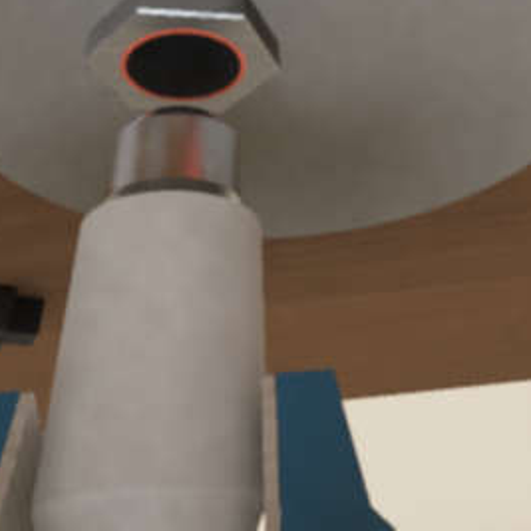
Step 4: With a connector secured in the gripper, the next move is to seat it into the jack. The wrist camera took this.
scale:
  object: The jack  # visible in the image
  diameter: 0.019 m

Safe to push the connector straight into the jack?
Yes. It's lined up and straight, so guide it straight in.

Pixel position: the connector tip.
(179, 128)

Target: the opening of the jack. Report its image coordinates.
(183, 67)

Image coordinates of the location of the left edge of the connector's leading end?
(135, 127)

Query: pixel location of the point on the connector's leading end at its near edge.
(180, 105)

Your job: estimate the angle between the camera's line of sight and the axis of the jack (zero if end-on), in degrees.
57.8°

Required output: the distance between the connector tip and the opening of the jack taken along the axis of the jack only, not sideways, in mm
10 mm

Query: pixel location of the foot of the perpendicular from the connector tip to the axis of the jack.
(179, 128)

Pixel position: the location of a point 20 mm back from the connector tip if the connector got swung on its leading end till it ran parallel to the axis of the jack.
(167, 284)

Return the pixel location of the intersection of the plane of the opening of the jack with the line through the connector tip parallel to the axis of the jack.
(183, 67)
